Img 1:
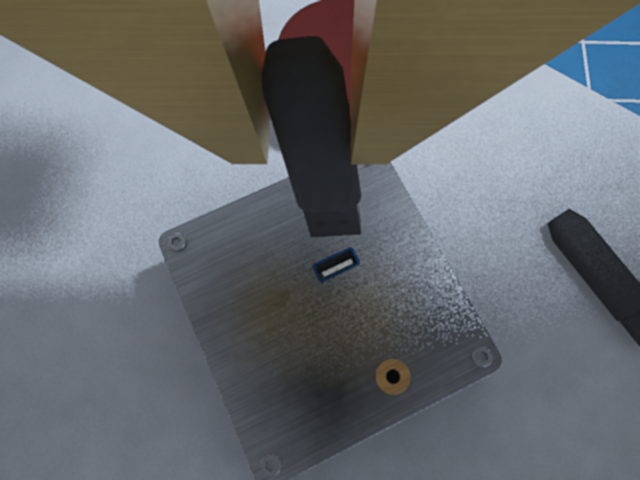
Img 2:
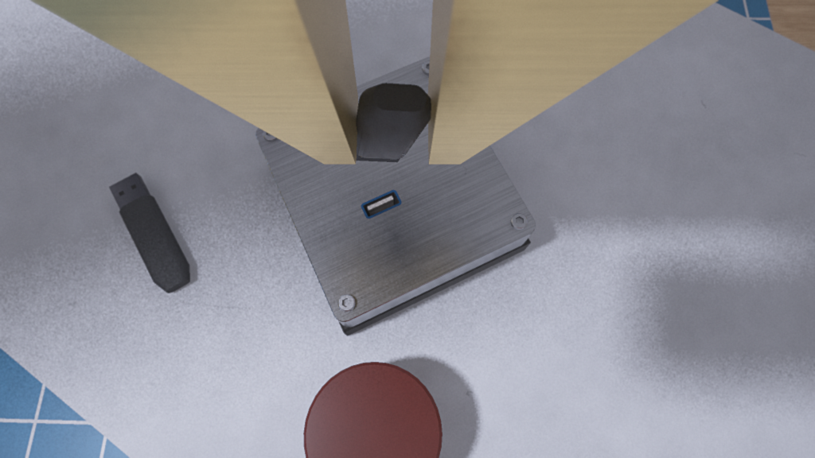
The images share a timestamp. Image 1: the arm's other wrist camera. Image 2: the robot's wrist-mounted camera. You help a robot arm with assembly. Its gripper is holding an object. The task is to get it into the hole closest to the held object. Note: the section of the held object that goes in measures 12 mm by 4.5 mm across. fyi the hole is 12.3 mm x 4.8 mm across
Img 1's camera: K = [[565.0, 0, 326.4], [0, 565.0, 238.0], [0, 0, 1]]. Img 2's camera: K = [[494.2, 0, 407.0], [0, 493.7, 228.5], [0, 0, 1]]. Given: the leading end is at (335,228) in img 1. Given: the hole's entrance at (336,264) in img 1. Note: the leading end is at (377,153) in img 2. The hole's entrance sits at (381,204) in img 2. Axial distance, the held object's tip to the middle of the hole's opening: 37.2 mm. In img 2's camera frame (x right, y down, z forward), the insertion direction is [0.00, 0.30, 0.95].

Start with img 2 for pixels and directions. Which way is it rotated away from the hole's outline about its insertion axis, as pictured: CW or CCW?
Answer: CW
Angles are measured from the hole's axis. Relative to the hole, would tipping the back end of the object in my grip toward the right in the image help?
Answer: No
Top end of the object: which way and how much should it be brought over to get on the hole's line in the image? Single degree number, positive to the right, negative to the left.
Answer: -6°
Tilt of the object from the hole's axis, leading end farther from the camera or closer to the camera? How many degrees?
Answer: 16 deg farther
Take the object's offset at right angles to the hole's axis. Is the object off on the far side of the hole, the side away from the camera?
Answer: Yes
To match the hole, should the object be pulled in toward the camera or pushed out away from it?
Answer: Pulled in
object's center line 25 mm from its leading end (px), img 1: (320,159)
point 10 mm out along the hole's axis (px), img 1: (336,255)
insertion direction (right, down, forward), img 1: [0.00, 0.30, 0.95]
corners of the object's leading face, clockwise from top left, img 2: (356,144), (398,146), (398,162), (355,160)
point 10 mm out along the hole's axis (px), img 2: (379,193)
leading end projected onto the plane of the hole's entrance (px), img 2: (383,200)
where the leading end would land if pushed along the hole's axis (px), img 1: (334,268)
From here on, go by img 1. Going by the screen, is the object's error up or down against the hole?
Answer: The error is down on the screen.
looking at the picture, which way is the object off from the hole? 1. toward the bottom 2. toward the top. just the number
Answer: 1
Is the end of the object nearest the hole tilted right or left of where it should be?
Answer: right
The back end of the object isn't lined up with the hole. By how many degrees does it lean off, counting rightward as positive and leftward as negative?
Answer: -8°
